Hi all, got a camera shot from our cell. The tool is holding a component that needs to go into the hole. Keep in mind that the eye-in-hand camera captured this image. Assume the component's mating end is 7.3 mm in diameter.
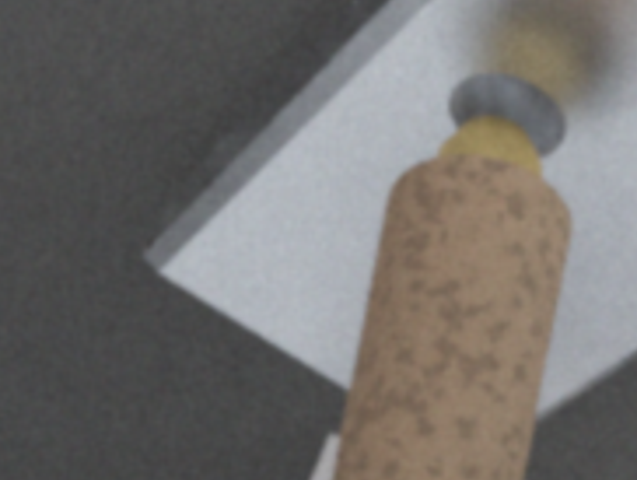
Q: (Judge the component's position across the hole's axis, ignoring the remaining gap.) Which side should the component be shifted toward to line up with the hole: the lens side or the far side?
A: the lens side
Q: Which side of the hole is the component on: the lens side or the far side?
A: the far side
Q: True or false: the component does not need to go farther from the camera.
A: True
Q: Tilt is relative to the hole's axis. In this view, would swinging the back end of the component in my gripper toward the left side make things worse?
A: No
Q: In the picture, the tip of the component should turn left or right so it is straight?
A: right
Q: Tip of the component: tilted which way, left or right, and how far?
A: 7° to the left
